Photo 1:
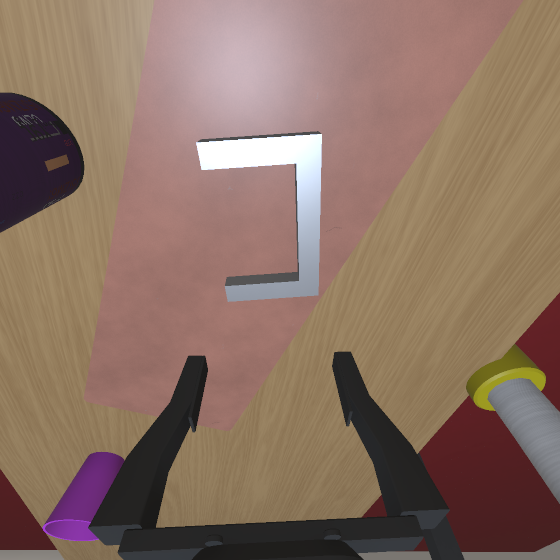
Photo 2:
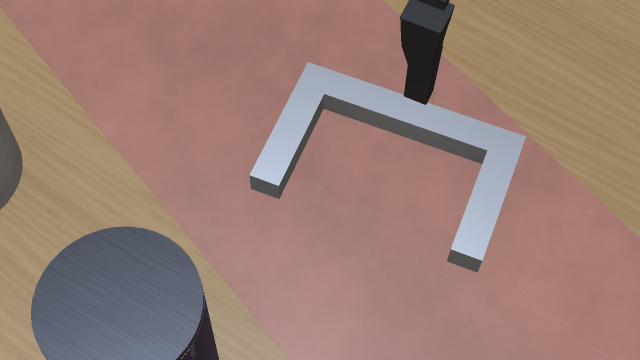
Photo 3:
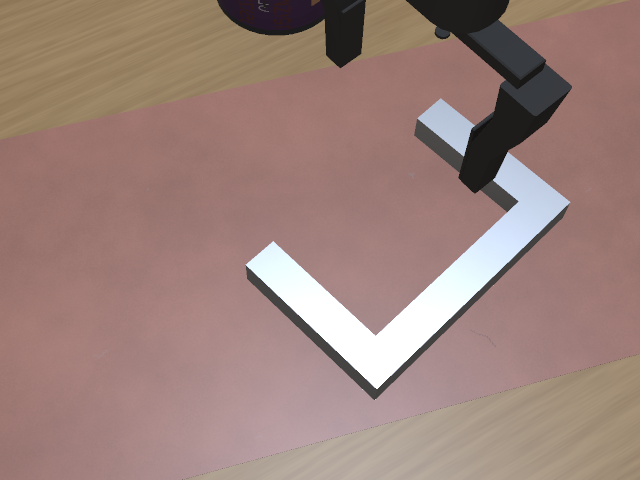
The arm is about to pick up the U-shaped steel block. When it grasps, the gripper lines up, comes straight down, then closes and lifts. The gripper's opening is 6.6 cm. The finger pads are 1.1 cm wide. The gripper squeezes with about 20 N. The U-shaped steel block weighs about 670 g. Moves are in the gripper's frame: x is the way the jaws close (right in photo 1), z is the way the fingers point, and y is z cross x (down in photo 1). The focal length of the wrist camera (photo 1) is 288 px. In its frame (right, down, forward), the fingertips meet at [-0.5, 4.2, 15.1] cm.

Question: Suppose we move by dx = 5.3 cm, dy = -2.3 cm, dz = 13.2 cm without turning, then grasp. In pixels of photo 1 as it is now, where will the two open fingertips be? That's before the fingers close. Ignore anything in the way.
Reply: [291, 222] and [366, 221]

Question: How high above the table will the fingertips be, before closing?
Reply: 0.7 cm

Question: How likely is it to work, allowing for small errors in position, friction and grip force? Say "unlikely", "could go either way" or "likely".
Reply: likely

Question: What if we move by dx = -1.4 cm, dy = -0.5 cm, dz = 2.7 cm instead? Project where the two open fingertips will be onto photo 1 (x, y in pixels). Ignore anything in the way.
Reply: [189, 321] and [302, 318]

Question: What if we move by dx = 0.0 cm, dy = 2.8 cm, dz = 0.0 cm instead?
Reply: [213, 396] and [327, 392]

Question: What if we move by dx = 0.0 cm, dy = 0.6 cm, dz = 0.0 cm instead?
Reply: [208, 369] and [331, 366]

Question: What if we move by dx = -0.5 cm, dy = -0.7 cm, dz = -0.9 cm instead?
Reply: [191, 367] and [327, 363]
